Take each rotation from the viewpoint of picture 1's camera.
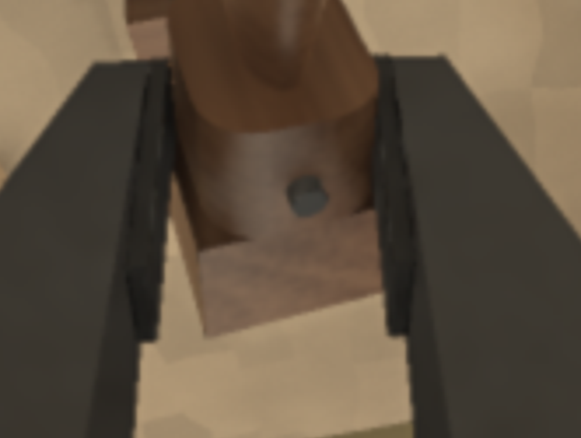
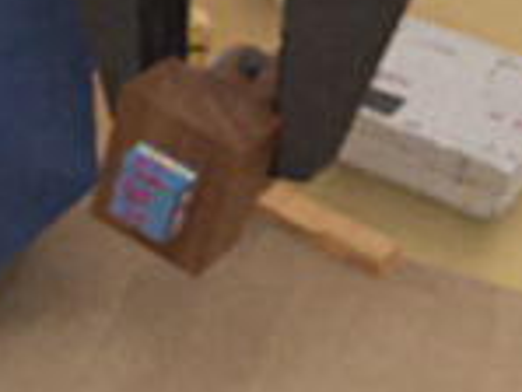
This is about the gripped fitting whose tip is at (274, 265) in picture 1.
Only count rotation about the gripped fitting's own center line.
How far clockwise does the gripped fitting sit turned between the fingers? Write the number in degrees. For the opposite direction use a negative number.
-16

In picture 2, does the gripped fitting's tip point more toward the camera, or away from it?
Toward

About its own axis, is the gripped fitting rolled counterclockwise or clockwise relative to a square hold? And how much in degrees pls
16° counterclockwise
